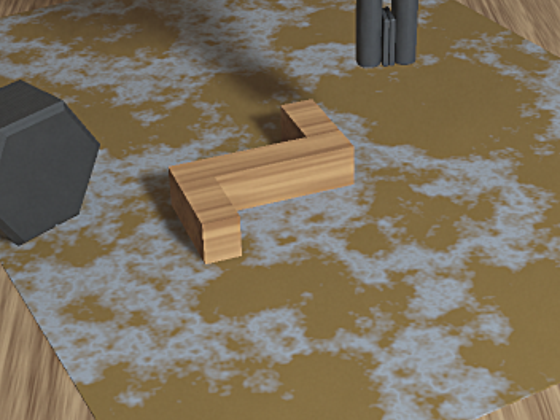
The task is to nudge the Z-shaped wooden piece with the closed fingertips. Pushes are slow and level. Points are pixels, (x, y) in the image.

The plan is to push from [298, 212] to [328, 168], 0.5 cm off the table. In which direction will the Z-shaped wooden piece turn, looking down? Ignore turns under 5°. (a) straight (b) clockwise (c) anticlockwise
c
